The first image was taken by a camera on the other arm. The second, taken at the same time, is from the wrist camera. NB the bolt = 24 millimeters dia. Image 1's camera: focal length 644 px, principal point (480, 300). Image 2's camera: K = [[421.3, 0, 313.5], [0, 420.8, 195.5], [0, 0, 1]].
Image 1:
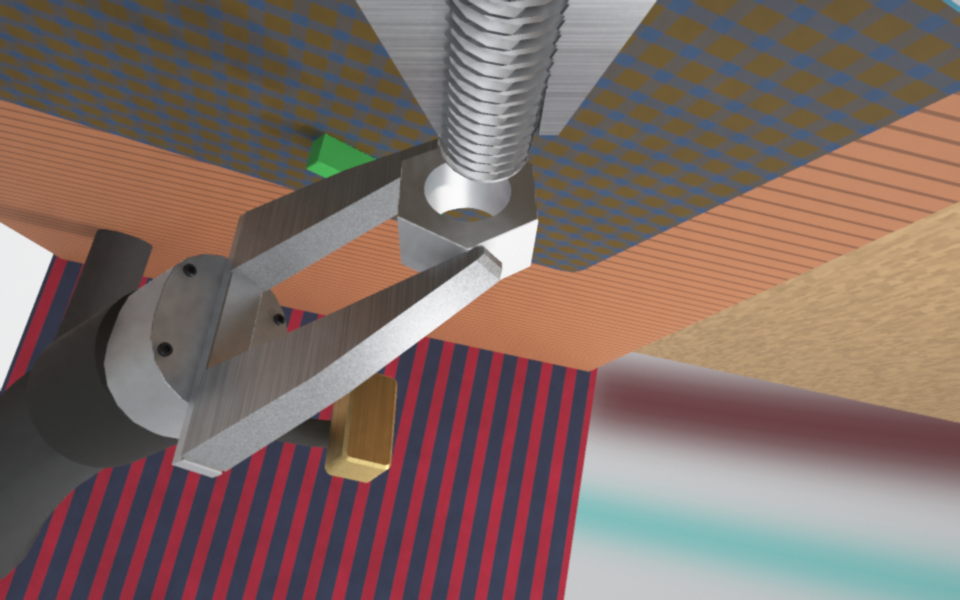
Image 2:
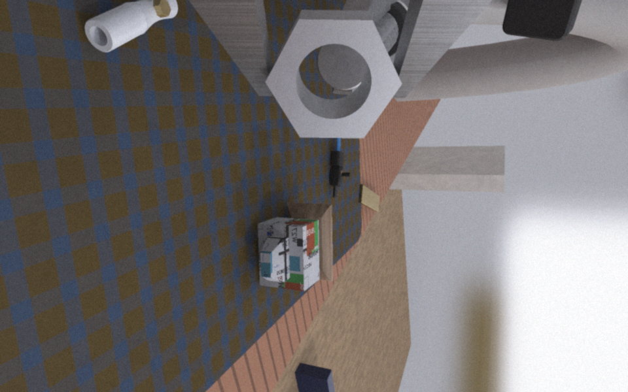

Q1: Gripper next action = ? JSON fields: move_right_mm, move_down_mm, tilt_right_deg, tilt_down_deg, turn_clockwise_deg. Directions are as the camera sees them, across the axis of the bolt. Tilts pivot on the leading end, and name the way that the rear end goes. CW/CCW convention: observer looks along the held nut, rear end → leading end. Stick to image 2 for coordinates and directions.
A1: {"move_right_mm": -1.2, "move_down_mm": 3.1, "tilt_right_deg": -16, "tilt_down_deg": -2, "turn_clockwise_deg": 0}
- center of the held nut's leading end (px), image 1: (467, 189)
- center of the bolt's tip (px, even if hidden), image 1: (484, 143)
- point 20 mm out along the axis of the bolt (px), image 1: (479, 182)
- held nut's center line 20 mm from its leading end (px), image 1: (465, 235)
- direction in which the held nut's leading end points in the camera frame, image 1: [0.04, -0.58, -0.81]
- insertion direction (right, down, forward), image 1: [0.07, -0.32, -0.94]
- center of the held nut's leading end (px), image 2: (332, 66)
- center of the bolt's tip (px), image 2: (342, 62)
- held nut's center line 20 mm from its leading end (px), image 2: (333, 82)
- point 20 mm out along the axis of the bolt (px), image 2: (330, 74)
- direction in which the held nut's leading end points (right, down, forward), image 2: [0.02, -0.52, 0.85]
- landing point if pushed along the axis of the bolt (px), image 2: (346, 55)
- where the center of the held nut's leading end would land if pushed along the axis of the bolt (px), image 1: (472, 147)
